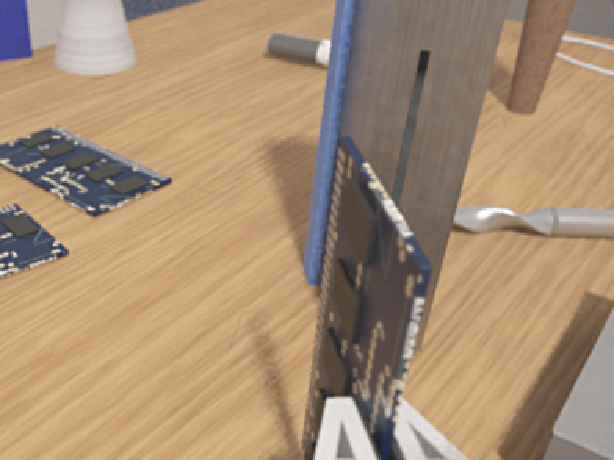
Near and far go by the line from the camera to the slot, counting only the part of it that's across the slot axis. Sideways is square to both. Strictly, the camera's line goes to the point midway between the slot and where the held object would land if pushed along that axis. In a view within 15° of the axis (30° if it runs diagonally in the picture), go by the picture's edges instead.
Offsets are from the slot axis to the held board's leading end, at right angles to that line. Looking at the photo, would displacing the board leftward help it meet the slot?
No
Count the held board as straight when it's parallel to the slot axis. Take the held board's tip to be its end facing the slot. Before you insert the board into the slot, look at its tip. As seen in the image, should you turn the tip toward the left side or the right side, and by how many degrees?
The right side, 4 degrees
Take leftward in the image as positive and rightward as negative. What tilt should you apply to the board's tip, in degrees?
-4°
